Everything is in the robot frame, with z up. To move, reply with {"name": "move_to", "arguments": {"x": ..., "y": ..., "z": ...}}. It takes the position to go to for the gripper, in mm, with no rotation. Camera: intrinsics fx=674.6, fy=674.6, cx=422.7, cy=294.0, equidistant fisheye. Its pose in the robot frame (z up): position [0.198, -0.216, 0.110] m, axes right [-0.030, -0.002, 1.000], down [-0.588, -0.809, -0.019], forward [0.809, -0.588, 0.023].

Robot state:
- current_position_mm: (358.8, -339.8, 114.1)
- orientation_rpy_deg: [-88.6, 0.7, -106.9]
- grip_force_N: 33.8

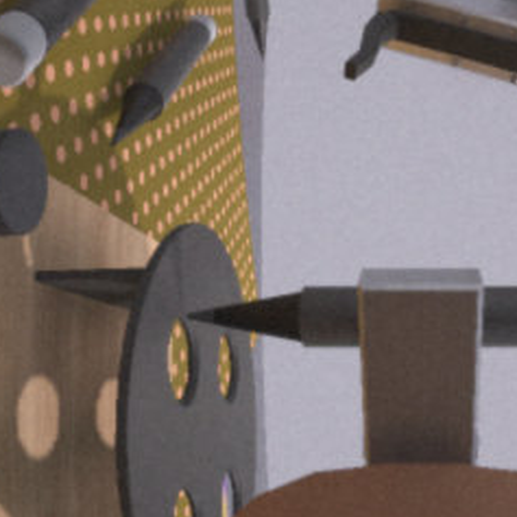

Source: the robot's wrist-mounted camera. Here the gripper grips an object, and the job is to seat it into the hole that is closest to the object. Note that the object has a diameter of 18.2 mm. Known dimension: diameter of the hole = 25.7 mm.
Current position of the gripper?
(358.8, -339.8, 114.1)
